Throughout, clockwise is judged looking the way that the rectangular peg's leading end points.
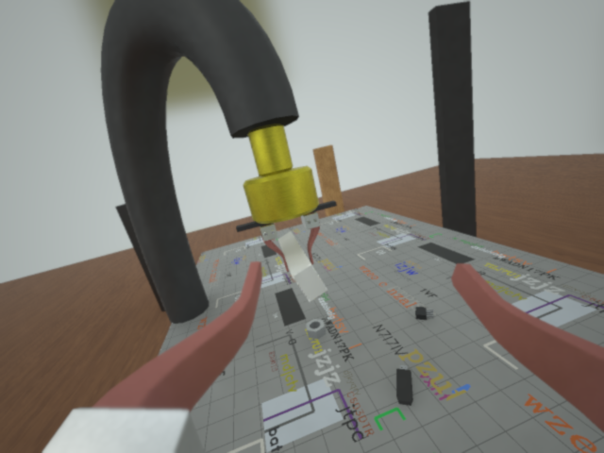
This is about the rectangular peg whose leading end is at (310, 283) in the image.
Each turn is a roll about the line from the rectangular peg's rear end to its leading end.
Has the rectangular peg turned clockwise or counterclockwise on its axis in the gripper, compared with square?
clockwise
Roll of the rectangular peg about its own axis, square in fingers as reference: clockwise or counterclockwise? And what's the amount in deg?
18° clockwise
